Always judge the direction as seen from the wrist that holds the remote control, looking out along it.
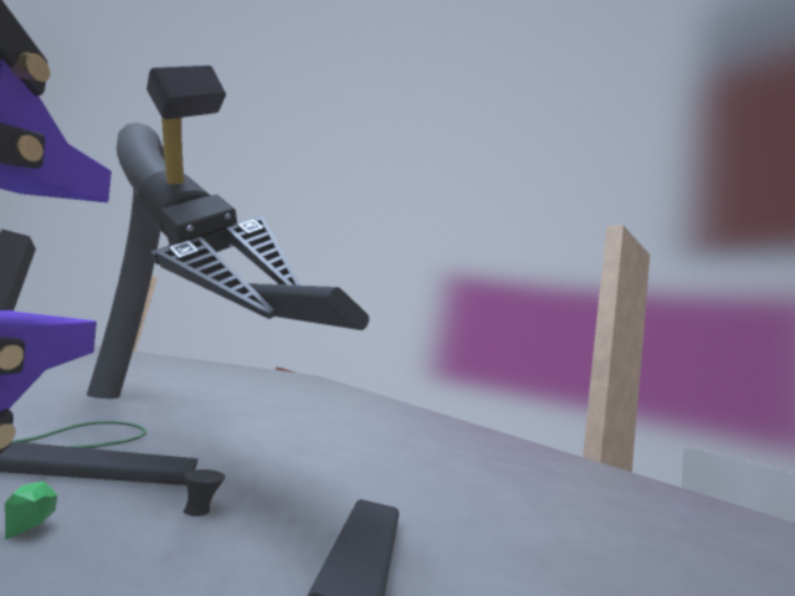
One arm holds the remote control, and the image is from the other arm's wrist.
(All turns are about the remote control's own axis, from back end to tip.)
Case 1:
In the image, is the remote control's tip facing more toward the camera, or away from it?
Toward
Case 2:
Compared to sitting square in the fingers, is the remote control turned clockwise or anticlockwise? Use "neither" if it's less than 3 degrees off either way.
Clockwise
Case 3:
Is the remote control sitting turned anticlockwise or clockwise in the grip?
Clockwise
